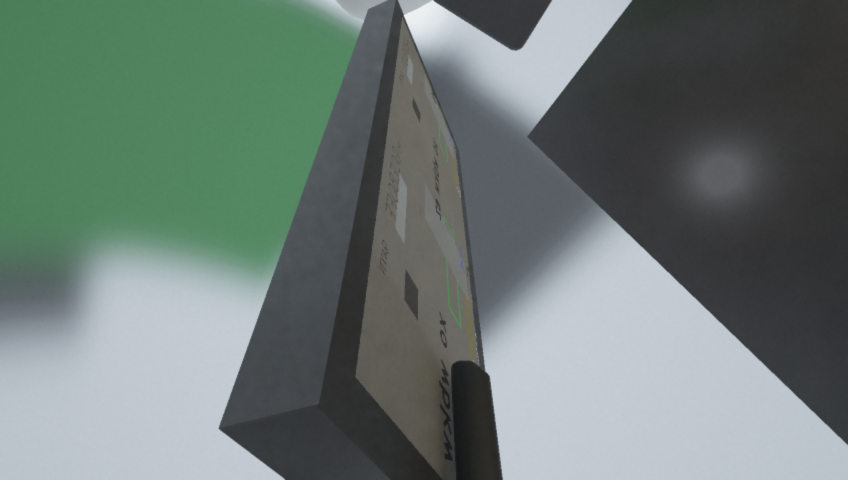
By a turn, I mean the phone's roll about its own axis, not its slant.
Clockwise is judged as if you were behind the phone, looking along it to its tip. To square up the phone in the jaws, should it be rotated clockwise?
Yes
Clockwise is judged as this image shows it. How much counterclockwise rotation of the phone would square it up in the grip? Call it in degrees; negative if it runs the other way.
-22.3
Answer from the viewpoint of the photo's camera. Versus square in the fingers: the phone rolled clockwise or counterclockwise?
Counterclockwise
